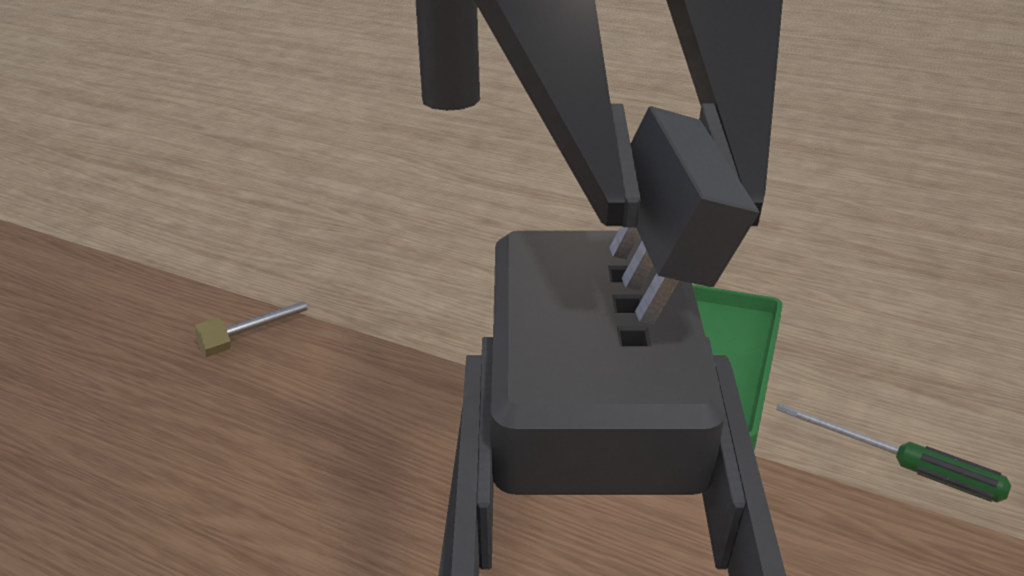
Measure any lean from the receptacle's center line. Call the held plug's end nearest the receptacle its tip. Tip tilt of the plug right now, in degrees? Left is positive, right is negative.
+20°
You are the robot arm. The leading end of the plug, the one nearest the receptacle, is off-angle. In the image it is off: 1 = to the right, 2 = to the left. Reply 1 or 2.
2
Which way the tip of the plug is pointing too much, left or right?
It points too much to the left.
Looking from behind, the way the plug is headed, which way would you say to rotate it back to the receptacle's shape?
Clockwise.
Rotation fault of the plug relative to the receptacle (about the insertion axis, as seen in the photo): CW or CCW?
CCW
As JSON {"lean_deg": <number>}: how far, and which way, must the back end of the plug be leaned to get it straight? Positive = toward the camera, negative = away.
{"lean_deg": 4}
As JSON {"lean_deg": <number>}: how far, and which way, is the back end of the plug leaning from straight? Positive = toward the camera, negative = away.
{"lean_deg": -4}
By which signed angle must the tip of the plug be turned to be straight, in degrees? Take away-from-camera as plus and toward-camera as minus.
+4°
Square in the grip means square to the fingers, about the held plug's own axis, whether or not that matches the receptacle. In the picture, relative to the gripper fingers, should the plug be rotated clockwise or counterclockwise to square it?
It should be rotated clockwise.
